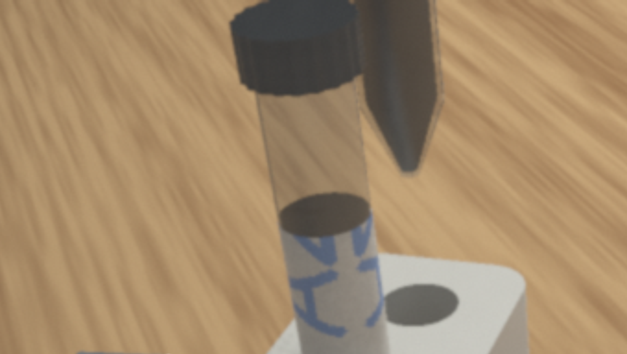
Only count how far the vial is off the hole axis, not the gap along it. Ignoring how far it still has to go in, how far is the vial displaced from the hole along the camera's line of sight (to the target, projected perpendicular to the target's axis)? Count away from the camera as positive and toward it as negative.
+1.4 mm

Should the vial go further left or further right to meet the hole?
left
